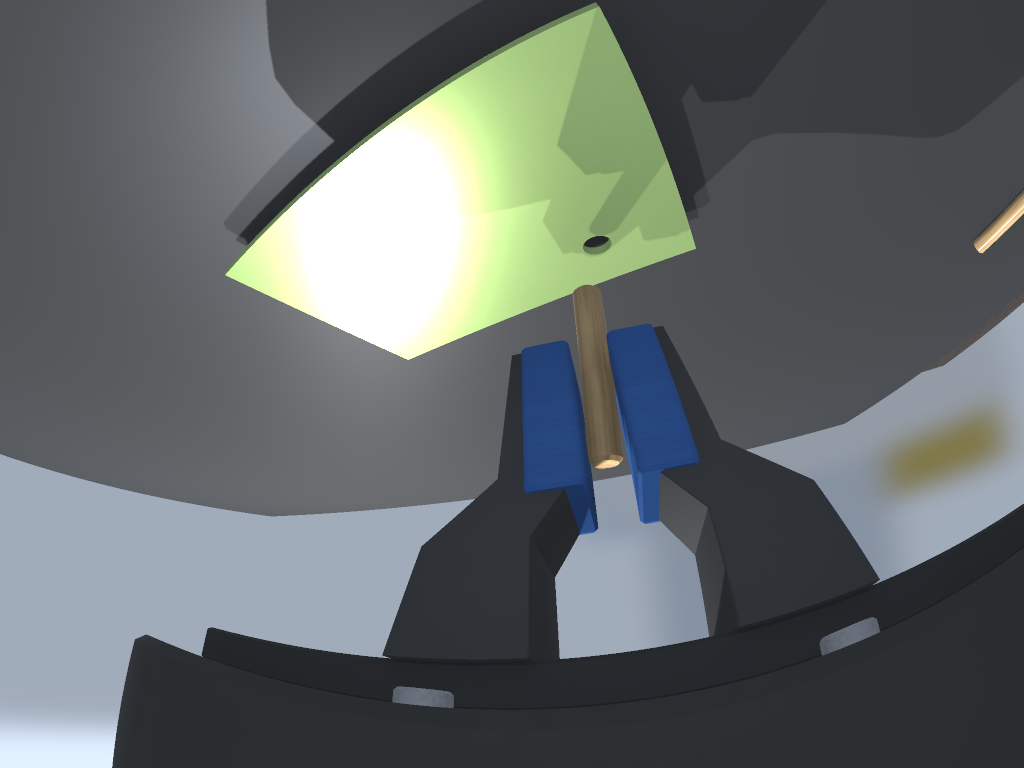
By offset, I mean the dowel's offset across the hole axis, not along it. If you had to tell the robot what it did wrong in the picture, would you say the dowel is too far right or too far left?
I'd say it's too far left.

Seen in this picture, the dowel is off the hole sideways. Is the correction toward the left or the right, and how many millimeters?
Toward the right, 5 mm

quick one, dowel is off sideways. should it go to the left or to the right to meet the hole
to the right

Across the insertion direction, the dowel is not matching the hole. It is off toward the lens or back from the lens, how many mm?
Back from the lens, 3 mm.

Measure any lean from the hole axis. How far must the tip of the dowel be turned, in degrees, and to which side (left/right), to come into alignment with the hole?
4 degrees, left

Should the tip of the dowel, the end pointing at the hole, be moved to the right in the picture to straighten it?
No

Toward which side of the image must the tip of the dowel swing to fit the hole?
Left

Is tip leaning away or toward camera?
away

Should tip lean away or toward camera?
toward

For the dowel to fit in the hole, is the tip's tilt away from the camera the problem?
Yes
